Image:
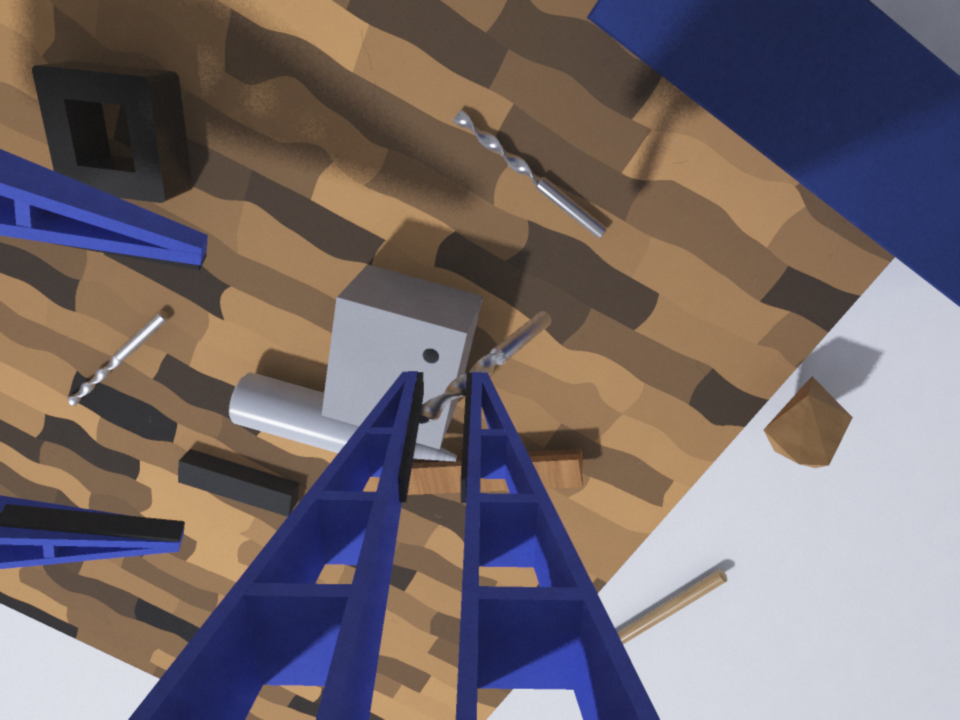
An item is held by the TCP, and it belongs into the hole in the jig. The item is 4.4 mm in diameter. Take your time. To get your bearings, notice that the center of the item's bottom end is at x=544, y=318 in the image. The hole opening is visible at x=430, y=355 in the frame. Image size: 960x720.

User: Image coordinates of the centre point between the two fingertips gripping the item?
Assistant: x=445, y=382
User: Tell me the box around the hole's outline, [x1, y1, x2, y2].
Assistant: [422, 348, 439, 363]
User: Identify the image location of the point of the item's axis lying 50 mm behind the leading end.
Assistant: x=438, y=404
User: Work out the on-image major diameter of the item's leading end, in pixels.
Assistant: 13 px
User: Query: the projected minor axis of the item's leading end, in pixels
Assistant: 11 px
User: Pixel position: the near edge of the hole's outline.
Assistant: x=433, y=348
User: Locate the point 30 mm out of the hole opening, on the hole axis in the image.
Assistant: x=404, y=406
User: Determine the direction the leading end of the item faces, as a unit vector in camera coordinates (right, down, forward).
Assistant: [0.52, -0.41, 0.75]
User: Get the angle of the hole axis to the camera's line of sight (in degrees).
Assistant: 31°
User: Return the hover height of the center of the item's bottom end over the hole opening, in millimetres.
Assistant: 14.5 mm
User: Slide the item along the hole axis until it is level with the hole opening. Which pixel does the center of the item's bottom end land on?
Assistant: x=549, y=297
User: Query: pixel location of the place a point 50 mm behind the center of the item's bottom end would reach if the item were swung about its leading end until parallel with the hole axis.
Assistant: x=522, y=418
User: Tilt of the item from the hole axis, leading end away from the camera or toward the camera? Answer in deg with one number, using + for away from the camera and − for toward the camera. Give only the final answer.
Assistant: -8
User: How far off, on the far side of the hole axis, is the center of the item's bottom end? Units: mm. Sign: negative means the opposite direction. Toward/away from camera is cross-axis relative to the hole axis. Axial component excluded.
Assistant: -31.7
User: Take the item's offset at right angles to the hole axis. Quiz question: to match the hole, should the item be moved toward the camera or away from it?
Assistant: Away from it
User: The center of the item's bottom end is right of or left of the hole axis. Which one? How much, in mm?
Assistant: Right, 26.3 mm
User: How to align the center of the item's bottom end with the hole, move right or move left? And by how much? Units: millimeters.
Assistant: Left, 26.3 mm
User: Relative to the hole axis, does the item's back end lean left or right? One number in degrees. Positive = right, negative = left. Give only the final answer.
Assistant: -20
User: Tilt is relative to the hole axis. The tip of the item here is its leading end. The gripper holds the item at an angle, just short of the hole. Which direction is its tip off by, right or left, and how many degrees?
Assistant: Right, 20 degrees
